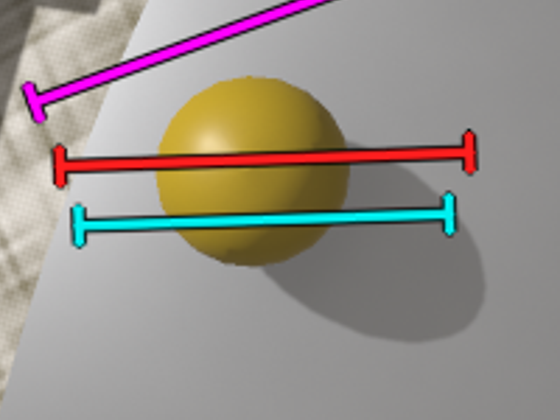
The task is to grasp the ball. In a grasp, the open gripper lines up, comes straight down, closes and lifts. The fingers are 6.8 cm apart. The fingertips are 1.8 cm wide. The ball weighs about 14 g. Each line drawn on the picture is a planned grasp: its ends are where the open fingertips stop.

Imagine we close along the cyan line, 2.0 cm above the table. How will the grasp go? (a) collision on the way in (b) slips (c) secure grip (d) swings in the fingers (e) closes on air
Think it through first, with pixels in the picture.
Open fingertips: [78, 225] and [449, 213]
Way in: clear.
The fingers overlap it by 1.5 cm from their tips.
Width at the pads: 3.4 cm
Once gripped, the pads press on it about 15° from head-on.
Weight: about 14 g
Center of mass: [252, 171], 0.8 cm horizontally from the middle of where it's gripped
The pads can hold that.
Answer: c
